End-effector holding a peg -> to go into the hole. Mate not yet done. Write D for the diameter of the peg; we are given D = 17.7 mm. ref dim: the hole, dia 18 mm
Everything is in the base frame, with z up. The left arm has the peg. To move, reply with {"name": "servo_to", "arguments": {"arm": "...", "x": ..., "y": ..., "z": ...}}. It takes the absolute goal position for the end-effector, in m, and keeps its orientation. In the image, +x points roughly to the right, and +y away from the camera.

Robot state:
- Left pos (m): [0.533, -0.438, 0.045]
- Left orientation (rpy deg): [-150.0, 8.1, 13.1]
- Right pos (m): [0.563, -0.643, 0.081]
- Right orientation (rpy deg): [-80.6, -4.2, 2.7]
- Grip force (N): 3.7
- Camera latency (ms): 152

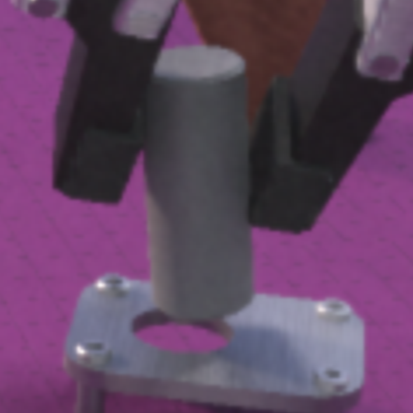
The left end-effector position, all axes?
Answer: [0.533, -0.438, 0.045]
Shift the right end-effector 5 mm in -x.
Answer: {"name": "servo_to", "arguments": {"arm": "right", "x": 0.558, "y": -0.643, "z": 0.081}}
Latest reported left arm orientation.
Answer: [-150.0, 8.1, 13.1]
